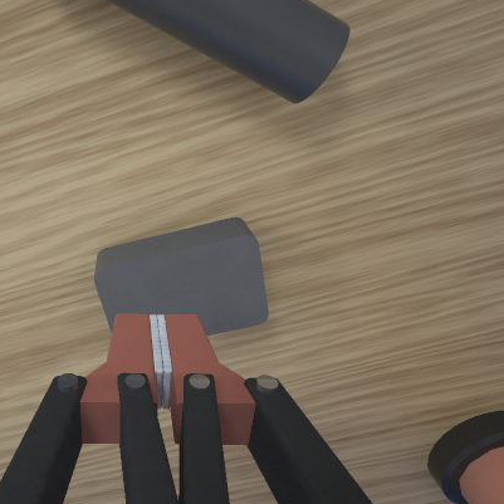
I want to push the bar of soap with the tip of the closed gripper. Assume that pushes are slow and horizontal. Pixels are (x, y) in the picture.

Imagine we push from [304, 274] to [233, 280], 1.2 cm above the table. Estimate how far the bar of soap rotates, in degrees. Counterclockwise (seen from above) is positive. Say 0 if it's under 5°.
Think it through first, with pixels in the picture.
In the picture, it goes mostly left.
The center of mass is at [180, 286].
The push's line passes through the center of mass.
Pushing left, through the center of mass, slides it with almost no turn.
Answer: 0
